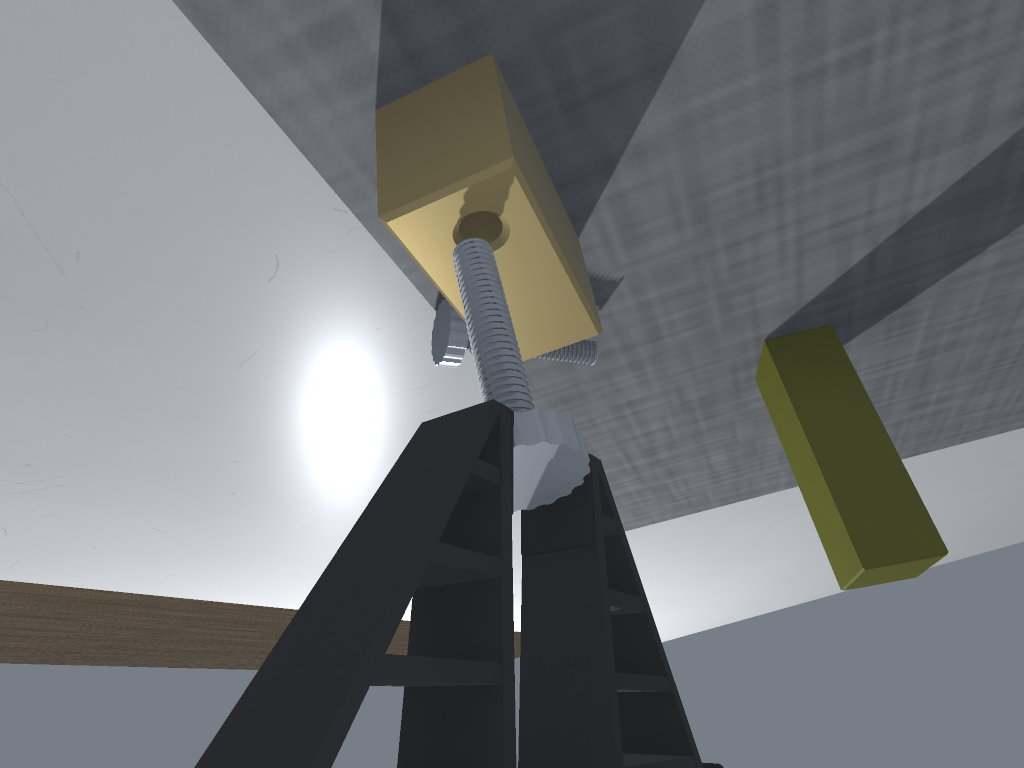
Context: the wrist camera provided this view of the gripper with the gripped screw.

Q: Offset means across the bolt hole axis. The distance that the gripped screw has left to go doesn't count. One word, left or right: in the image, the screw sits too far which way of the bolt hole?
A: left
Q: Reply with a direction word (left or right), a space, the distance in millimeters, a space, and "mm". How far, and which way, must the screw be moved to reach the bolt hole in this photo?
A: right 2.2 mm
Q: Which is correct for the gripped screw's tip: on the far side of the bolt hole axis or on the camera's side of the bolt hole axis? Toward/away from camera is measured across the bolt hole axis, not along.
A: Far side
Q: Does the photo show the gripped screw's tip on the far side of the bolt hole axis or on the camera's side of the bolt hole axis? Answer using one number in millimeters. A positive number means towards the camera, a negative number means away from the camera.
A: -2.8
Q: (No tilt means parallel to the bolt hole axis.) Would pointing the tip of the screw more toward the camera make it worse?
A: No
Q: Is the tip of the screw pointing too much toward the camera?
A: No
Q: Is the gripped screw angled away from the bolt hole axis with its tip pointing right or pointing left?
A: Left
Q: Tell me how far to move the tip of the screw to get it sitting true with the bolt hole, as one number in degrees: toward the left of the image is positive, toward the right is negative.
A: -4°
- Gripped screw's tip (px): (472, 253)
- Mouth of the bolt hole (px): (481, 233)
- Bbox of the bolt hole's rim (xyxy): [459, 216, 503, 249]
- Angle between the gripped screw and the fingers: 16°
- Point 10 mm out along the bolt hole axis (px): (487, 272)
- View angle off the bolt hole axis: 44°
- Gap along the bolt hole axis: 2.0 mm
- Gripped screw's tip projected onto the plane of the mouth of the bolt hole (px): (471, 245)
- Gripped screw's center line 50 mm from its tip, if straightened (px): (505, 496)
